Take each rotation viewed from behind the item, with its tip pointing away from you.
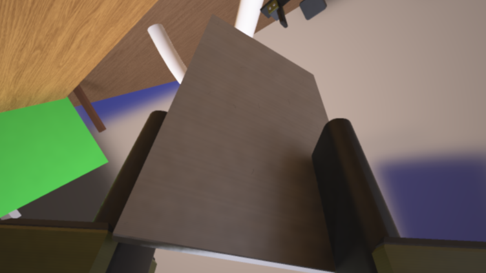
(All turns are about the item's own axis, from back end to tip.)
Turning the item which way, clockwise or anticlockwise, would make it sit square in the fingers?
Anticlockwise
